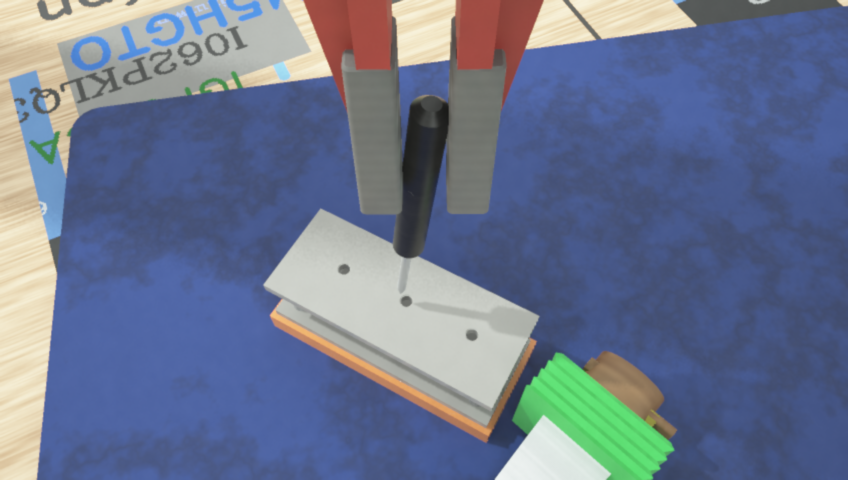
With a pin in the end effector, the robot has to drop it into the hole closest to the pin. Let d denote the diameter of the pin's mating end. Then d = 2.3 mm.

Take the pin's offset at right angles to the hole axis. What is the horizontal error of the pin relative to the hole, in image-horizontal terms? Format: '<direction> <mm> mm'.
left 1.4 mm
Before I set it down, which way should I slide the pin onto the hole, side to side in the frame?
Right
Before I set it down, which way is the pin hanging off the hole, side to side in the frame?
Left
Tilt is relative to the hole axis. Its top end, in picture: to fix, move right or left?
left
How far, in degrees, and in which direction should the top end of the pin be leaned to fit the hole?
6.1° to the left
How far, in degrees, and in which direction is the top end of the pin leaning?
6.1° to the right
